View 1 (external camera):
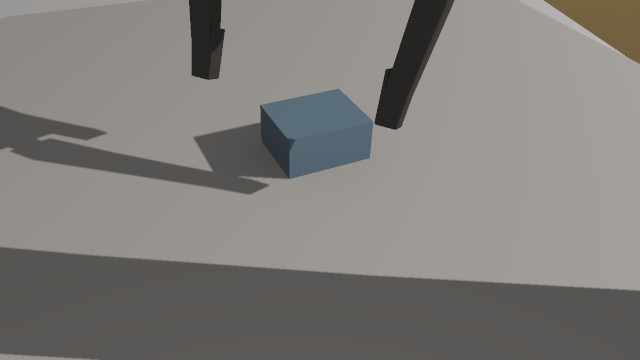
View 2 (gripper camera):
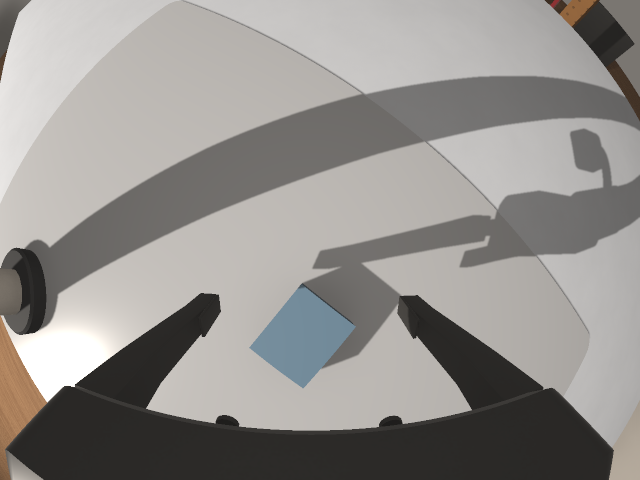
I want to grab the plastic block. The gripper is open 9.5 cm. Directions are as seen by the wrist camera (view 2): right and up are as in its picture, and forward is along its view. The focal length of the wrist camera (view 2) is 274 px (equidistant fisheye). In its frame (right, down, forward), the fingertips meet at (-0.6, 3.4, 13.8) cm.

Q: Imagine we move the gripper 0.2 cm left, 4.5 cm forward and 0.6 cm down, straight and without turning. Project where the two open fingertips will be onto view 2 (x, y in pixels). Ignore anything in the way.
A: (240, 297) and (377, 298)

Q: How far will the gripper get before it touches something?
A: About 4.1 cm

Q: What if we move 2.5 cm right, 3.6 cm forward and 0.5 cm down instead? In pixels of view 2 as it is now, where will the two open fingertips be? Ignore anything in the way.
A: (275, 299) and (417, 297)

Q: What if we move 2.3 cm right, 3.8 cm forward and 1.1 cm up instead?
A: (273, 274) and (415, 274)
